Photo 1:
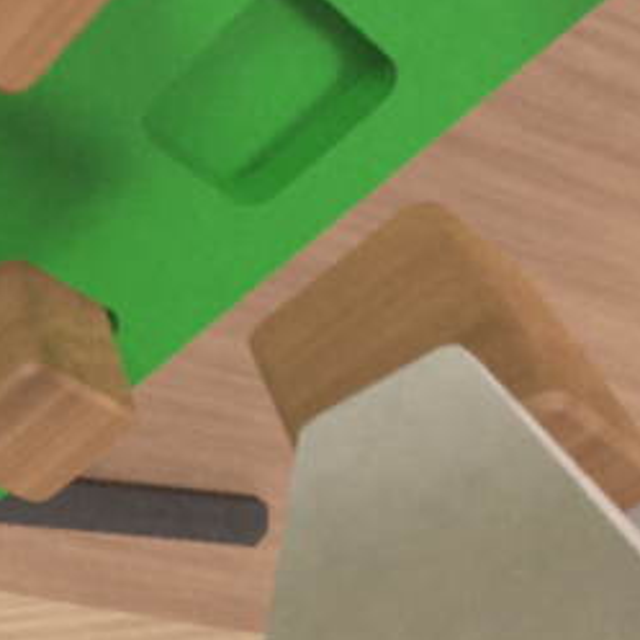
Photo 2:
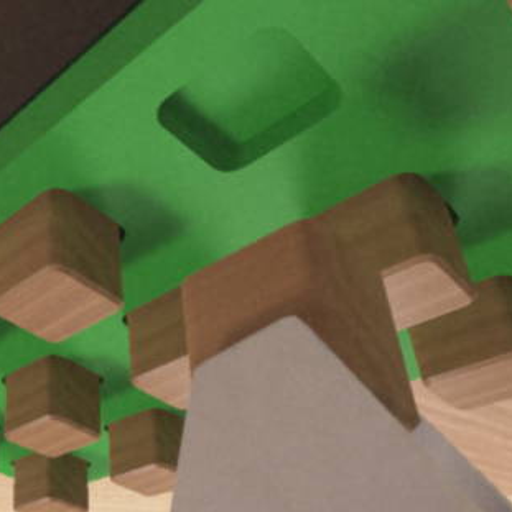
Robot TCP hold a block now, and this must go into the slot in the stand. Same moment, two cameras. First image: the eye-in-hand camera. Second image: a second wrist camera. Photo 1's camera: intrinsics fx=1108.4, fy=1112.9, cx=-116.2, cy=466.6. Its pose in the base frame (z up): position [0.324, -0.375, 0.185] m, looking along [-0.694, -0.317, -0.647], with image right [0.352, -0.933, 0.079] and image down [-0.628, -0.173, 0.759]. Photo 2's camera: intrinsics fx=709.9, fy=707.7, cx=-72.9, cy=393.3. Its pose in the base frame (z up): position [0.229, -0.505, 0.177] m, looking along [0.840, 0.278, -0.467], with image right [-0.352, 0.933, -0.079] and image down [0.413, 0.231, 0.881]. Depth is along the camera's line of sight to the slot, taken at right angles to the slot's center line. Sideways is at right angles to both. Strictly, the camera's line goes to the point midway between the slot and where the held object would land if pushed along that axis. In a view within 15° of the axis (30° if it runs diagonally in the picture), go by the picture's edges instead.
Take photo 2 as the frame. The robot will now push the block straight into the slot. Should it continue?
Yes. It's lined up and straight, so slide it straight in.

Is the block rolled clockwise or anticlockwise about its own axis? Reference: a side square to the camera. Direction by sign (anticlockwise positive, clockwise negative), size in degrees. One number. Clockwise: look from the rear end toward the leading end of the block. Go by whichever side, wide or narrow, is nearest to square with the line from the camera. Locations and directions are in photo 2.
25
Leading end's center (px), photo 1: [386, 310]
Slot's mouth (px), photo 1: [268, 102]
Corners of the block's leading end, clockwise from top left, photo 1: [246, 333], [417, 196], [527, 287], [360, 405]
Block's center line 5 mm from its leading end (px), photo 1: [409, 351]
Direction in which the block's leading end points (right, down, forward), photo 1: [-0.08, -0.76, 0.65]
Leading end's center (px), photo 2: [277, 277]
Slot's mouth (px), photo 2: [247, 107]
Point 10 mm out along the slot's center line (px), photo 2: [256, 155]
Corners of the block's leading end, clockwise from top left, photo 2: [182, 279], [307, 214], [377, 275], [254, 327]
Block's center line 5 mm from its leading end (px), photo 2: [283, 309]
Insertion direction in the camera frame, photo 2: [0.08, -0.88, 0.47]
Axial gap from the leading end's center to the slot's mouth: 31.6 mm
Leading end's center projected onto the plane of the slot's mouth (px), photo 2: [245, 106]
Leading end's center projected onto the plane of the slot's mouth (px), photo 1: [271, 103]
